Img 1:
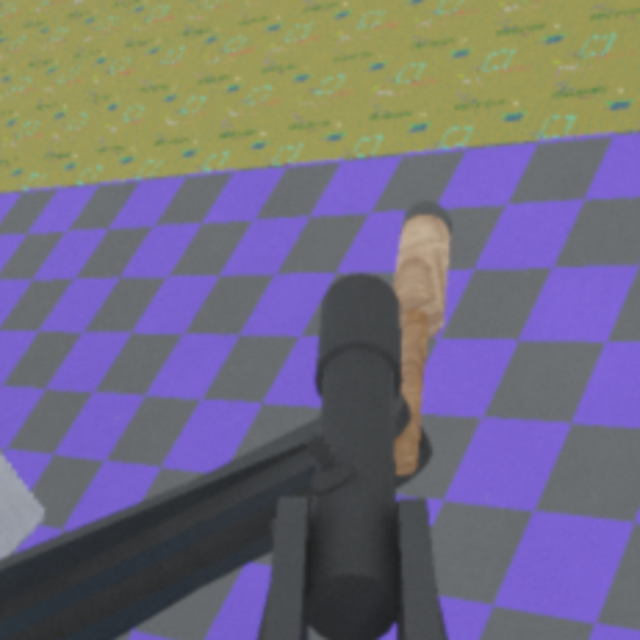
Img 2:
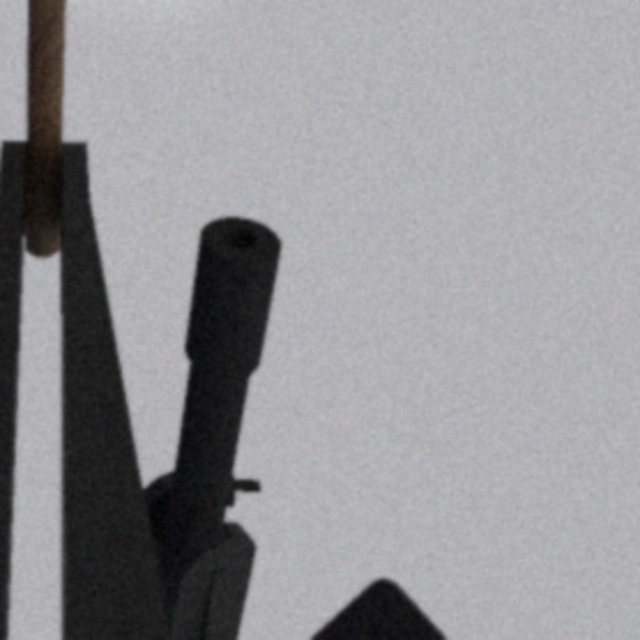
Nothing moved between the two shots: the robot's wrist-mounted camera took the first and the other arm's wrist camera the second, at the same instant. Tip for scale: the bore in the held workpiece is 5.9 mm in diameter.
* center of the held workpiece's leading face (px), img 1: (360,309)
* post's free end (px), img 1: (401,466)
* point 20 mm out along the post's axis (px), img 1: (395,531)
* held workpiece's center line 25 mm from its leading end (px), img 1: (358,382)
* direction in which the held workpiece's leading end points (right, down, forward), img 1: [0.01, -0.54, 0.84]
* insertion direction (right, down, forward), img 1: [0.08, -0.55, 0.83]
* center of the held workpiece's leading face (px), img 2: (241,238)
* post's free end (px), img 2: (42,252)
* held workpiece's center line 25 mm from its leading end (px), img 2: (222,355)
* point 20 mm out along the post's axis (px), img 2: (40,357)
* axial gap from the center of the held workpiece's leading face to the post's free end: 2.2 mm
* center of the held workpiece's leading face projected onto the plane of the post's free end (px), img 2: (242,226)
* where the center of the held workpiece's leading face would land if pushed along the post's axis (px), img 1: (361,303)
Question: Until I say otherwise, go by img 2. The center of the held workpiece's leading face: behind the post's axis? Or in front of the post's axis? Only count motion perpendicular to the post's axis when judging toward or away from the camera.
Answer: behind
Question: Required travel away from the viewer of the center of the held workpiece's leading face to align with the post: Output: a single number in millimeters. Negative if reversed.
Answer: -12.9
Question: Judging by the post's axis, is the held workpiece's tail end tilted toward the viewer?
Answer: no
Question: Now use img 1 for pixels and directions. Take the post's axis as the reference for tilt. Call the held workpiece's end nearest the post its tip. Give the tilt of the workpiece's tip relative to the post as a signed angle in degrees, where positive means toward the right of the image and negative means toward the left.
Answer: -4.0°
